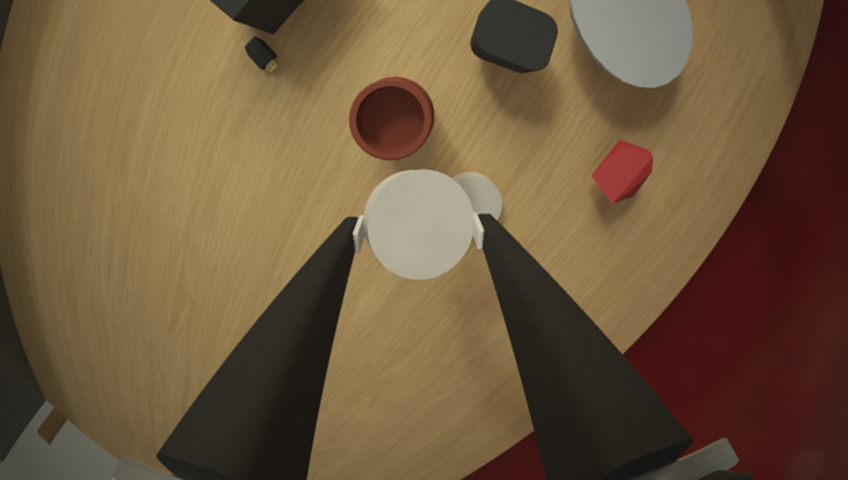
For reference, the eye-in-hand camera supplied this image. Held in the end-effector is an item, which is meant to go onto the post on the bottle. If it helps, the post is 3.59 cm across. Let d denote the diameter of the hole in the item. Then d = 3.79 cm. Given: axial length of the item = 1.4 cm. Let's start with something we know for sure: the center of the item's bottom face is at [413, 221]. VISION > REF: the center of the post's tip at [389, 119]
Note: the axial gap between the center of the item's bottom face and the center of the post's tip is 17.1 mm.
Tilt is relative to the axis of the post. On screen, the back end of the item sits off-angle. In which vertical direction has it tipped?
Up
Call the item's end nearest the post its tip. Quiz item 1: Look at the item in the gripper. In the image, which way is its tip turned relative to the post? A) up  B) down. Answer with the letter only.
B
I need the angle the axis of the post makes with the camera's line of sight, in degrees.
5.6°
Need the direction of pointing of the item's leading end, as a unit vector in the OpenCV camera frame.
[-0.30, -0.18, 0.94]
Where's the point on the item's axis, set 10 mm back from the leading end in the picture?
[420, 224]
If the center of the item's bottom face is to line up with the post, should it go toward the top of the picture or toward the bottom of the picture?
up
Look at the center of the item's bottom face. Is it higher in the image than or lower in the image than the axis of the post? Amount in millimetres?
lower, 39.9 mm
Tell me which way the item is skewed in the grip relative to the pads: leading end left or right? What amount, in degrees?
left, 16.1°
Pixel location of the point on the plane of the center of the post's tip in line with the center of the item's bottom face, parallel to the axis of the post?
[413, 207]
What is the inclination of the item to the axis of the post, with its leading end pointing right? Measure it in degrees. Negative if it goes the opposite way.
-15.9
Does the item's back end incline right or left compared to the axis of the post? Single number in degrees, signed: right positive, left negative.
15.9
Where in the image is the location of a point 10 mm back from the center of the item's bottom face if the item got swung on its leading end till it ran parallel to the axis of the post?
[413, 230]
